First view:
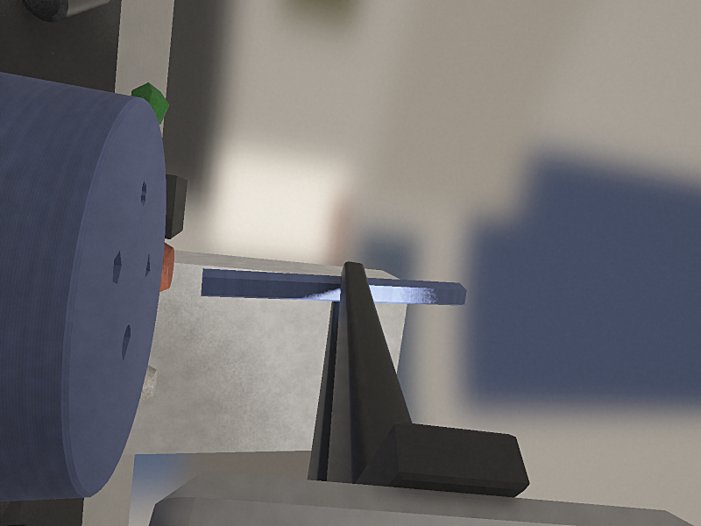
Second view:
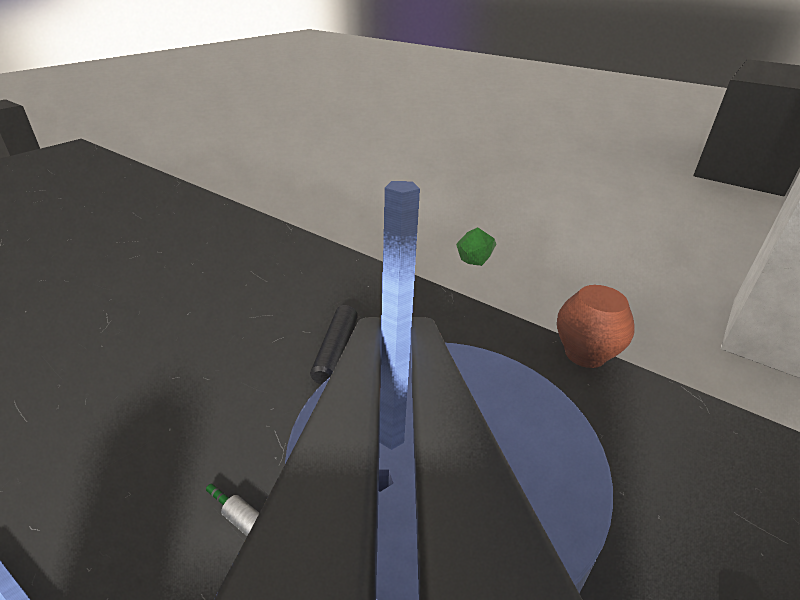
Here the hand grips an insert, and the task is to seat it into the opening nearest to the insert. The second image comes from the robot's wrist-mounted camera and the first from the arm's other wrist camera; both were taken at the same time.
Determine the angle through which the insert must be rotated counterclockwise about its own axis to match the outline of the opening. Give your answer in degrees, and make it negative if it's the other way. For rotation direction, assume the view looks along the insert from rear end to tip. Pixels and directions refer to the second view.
-1

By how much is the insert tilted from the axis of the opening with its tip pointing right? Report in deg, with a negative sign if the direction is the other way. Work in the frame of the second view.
-1

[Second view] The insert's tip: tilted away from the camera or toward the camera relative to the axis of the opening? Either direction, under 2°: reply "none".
toward

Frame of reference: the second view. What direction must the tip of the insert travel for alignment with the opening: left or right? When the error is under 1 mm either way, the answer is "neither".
left

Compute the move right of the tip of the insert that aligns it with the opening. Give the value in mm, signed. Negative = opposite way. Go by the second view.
-3.4

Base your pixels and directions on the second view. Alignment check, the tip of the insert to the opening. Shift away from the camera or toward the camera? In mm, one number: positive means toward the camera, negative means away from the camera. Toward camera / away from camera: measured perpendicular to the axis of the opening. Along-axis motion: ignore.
0.2
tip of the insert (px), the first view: (201, 283)
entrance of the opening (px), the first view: (117, 268)
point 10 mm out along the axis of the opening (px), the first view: (159, 271)
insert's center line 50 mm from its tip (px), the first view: (372, 291)
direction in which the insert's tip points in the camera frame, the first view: [-0.94, -0.07, -0.32]
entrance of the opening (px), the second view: (380, 479)
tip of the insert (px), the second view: (391, 439)
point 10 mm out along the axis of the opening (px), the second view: (380, 460)
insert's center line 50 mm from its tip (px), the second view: (397, 304)
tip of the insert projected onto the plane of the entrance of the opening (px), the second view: (390, 478)
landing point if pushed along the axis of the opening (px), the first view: (118, 276)
